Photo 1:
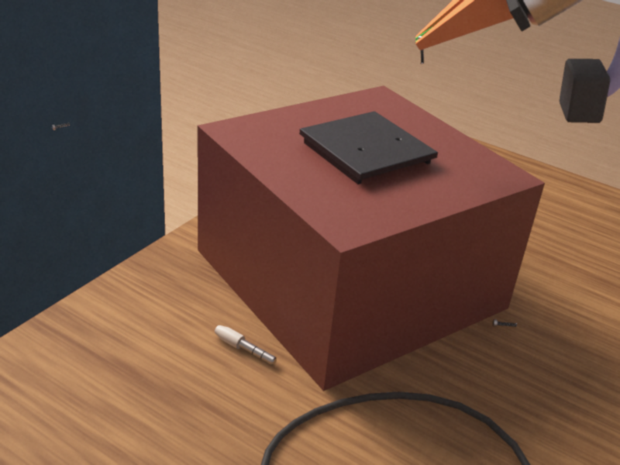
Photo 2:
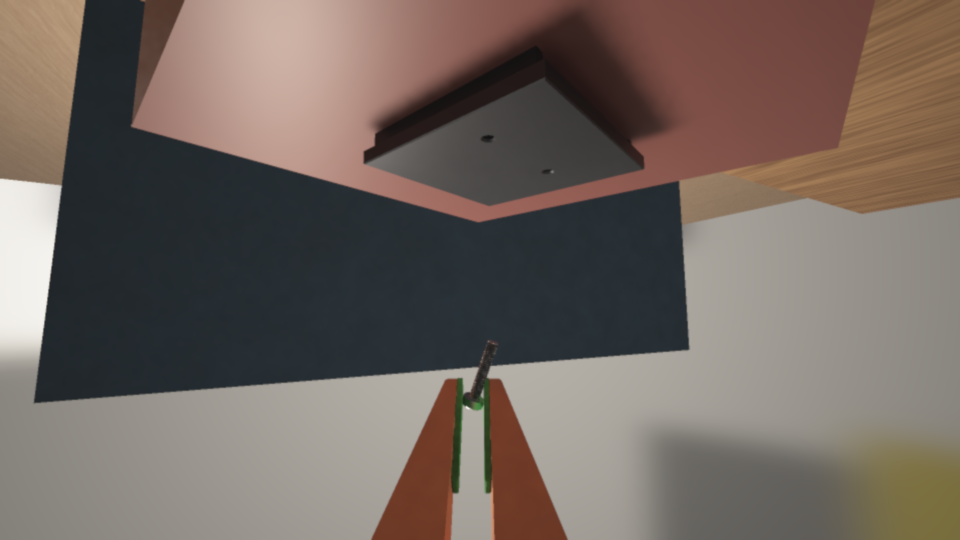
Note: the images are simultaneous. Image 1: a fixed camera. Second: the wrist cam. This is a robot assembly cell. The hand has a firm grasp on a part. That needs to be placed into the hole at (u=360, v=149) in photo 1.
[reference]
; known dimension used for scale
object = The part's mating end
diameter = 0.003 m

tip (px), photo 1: (422, 63)
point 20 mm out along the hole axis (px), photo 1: (364, 123)
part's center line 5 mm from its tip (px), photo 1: (422, 56)
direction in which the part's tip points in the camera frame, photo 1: [0.04, 0.97, 0.26]
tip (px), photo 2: (493, 341)
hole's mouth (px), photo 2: (547, 171)
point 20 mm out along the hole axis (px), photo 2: (548, 225)
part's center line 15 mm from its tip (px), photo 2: (474, 395)
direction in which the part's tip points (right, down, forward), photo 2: [0.32, -0.95, -0.05]
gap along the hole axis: 58.5 mm
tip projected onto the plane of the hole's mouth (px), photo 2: (492, 126)
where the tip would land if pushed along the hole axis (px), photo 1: (409, 141)

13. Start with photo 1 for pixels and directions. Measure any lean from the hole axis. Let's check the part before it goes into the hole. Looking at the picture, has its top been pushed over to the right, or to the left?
Left

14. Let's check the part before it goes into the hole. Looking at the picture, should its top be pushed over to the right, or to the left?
Right

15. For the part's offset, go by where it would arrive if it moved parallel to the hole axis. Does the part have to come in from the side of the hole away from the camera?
Yes

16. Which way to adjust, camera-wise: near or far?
Near.

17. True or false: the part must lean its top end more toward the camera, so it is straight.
True

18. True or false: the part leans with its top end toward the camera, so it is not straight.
False
